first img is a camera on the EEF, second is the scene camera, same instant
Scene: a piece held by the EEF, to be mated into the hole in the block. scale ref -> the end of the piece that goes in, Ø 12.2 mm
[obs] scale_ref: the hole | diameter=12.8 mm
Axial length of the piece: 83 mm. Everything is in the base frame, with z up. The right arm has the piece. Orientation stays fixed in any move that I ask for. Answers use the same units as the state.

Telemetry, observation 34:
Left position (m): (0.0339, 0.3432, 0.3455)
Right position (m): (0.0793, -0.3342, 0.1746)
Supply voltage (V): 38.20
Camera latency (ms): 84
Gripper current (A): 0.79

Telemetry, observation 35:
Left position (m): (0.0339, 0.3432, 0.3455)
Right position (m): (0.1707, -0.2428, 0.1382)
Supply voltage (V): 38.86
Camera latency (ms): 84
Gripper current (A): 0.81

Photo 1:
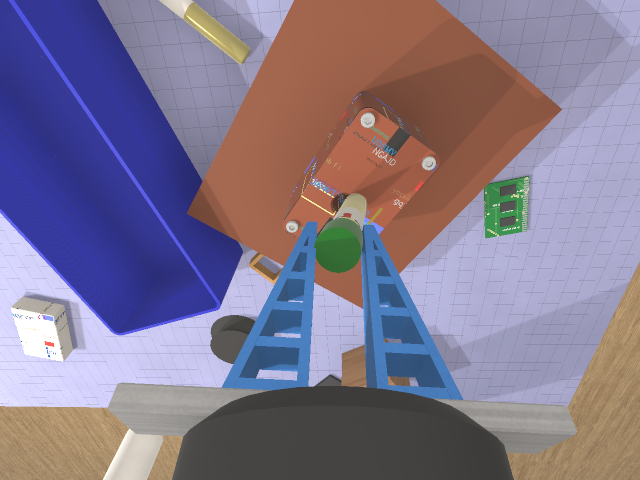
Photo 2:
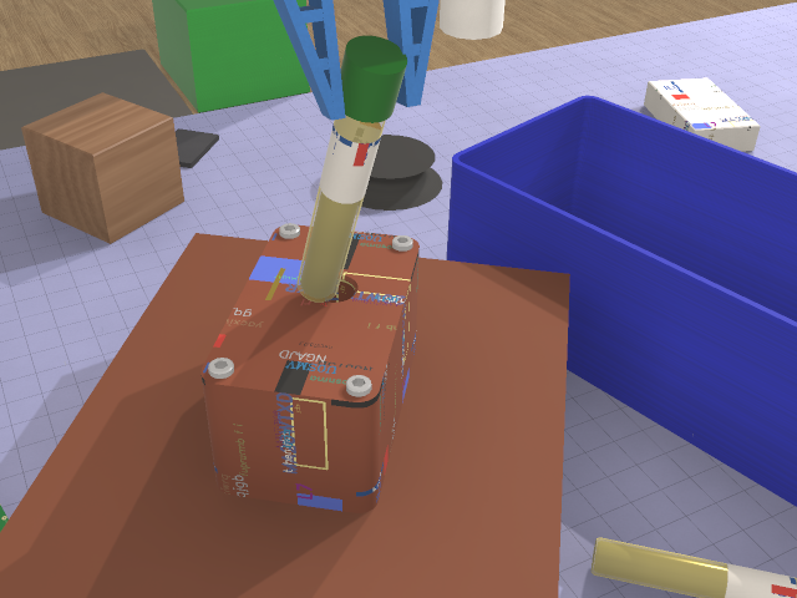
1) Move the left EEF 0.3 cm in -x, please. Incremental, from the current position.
(-0.0030, 0.0000, 0.0000)
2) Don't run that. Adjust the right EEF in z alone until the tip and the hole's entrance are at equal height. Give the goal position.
(0.1707, -0.2428, 0.1354)
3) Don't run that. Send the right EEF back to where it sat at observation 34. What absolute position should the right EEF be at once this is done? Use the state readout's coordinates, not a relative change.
(0.0793, -0.3342, 0.1746)
